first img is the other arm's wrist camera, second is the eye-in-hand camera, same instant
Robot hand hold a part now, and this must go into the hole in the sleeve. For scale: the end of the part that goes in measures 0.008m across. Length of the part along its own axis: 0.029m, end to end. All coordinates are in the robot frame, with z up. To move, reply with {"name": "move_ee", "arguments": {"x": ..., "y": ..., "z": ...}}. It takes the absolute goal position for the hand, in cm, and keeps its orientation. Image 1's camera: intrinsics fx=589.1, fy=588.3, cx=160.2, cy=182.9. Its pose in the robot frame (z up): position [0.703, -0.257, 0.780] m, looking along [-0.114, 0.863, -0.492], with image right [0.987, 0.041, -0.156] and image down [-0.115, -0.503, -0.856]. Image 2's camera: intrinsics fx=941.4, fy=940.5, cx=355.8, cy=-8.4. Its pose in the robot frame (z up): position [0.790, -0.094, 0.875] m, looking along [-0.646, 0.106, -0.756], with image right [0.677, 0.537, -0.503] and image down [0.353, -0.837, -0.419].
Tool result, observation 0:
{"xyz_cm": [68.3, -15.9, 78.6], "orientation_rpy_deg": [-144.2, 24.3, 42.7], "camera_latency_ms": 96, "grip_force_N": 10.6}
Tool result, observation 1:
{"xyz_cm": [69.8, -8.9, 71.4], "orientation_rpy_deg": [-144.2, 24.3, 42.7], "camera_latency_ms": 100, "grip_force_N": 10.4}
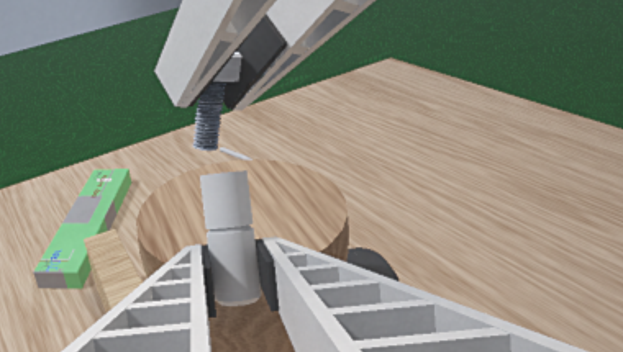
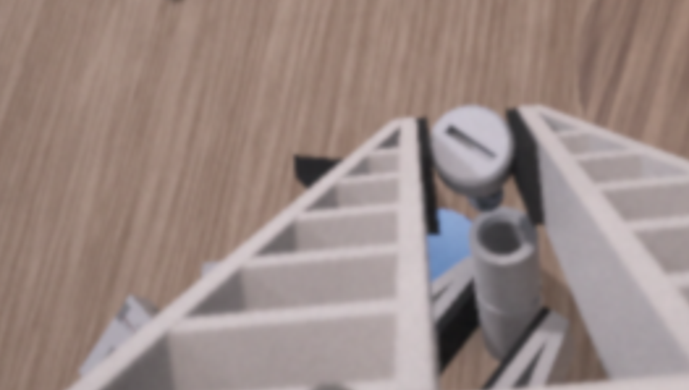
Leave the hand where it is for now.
{"name": "move_ee", "arguments": {"x": 69.8, "y": -8.9, "z": 71.4}}
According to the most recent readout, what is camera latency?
100 ms
